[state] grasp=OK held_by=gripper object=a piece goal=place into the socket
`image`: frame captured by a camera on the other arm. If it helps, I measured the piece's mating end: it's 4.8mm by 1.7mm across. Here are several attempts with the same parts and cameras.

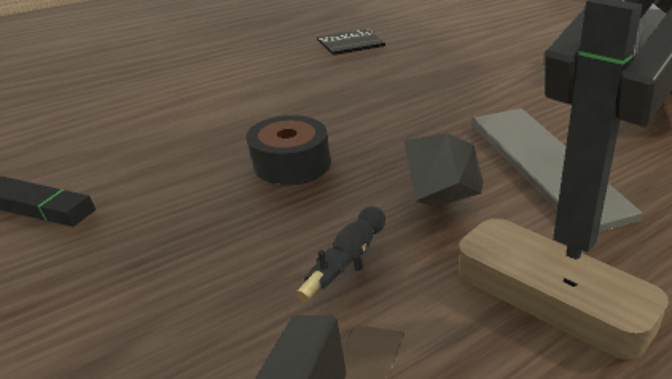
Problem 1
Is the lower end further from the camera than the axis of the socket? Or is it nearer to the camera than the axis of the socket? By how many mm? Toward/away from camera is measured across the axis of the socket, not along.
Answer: further, 0.6 mm

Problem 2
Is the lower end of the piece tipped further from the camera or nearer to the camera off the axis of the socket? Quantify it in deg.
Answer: nearer, 5°

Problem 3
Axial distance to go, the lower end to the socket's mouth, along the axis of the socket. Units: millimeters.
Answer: 9.8 mm

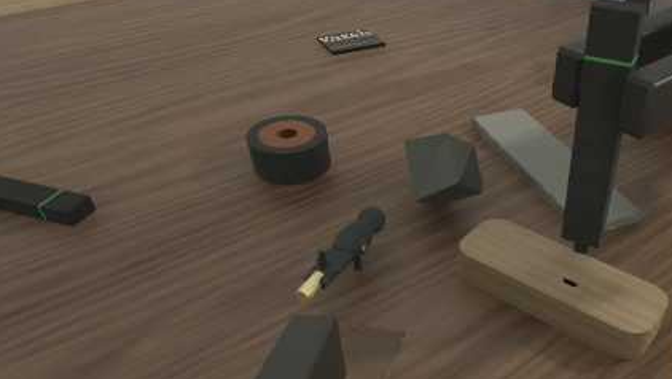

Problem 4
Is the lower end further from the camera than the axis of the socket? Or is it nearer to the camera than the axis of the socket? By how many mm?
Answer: further, 3.1 mm

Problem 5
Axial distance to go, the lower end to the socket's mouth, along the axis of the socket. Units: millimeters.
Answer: 10.3 mm

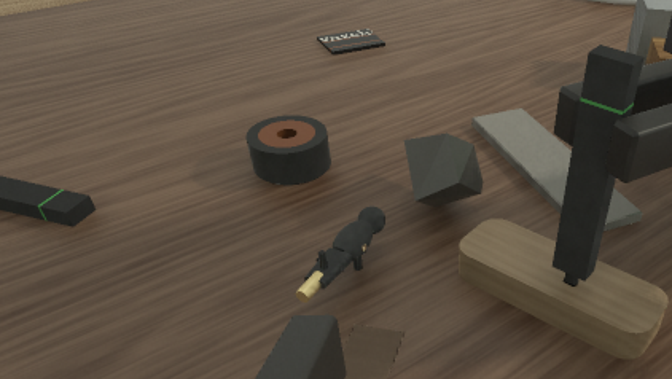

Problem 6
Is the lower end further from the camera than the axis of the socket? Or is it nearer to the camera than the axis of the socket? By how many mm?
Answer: nearer, 0.1 mm

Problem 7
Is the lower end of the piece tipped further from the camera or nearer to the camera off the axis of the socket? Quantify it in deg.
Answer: 0°

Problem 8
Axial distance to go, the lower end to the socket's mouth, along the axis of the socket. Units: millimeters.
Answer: 0.5 mm

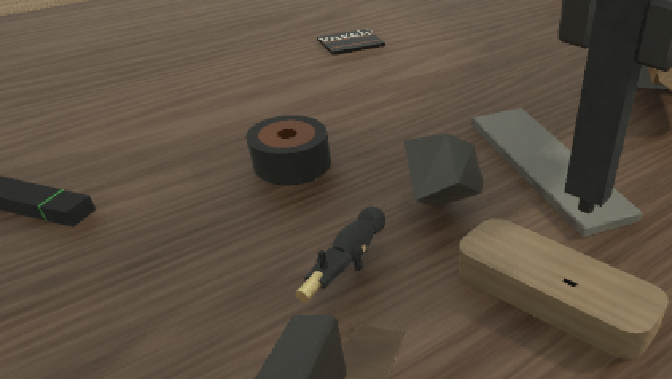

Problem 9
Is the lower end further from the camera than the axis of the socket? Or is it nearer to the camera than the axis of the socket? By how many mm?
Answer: 0.0 mm

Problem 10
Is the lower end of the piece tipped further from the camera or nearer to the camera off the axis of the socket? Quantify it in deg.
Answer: 0°

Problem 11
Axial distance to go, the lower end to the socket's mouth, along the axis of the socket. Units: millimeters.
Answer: 27.1 mm

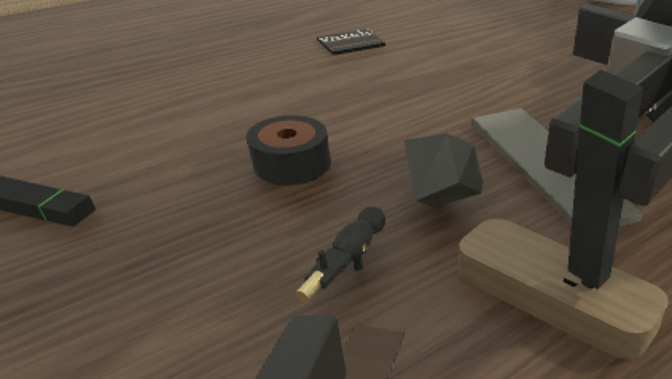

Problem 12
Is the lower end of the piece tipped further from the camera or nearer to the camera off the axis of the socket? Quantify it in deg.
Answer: further, 11°

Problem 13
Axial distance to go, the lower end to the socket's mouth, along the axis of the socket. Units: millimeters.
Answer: 0.4 mm

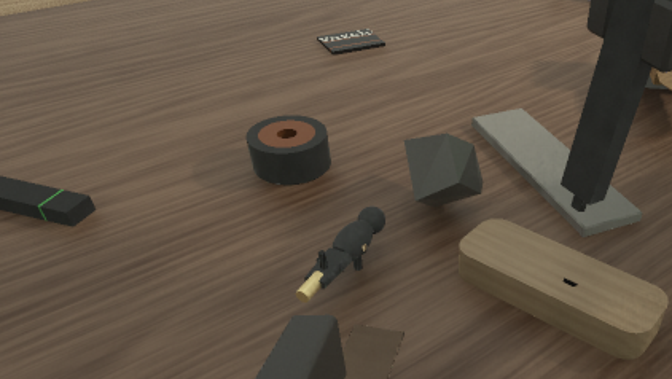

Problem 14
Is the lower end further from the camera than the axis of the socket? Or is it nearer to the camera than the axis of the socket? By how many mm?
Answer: further, 0.9 mm

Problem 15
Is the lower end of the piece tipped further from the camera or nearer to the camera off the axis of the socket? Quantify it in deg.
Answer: nearer, 4°

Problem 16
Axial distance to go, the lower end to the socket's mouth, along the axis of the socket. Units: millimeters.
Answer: 26.8 mm

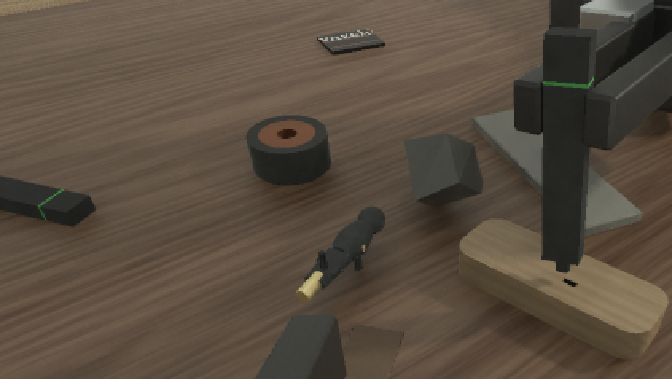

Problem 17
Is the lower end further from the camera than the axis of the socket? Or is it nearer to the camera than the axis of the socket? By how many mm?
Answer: further, 1.0 mm

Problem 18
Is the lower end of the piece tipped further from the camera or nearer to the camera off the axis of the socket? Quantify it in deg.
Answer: nearer, 3°

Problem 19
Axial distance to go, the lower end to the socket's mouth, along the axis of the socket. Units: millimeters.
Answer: 3.3 mm

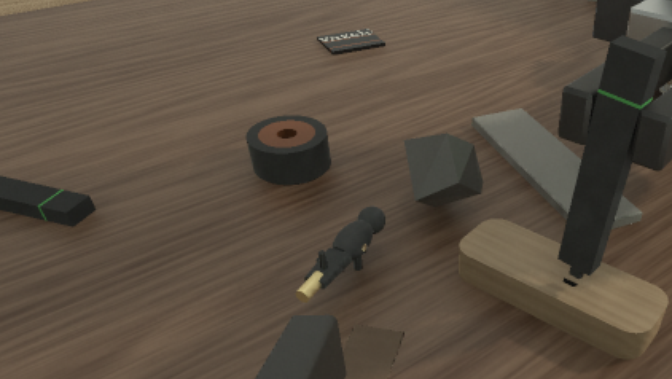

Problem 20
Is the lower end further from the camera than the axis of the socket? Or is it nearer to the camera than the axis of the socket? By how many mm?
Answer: nearer, 0.4 mm

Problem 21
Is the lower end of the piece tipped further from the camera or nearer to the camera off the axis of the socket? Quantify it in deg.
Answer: further, 1°

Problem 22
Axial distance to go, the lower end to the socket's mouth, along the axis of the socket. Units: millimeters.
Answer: 3.6 mm
